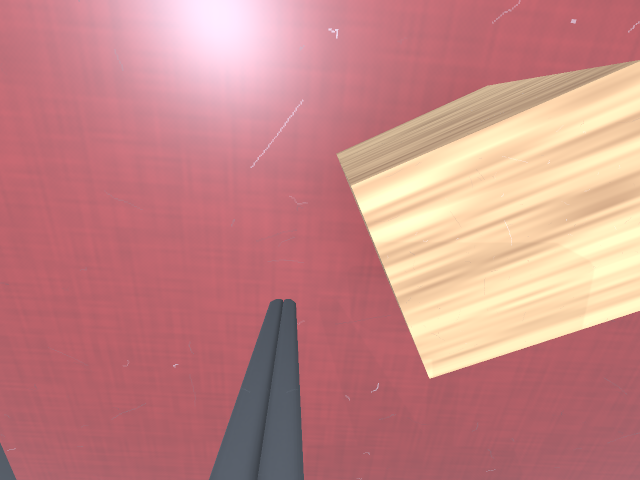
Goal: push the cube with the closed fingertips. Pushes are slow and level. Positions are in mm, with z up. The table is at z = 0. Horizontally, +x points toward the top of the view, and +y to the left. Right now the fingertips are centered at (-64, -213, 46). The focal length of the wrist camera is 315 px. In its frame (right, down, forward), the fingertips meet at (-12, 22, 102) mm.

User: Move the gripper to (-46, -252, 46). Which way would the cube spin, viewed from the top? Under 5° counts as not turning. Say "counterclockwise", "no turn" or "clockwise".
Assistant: no turn

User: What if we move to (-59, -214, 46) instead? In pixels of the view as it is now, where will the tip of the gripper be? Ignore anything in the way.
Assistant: (285, 293)
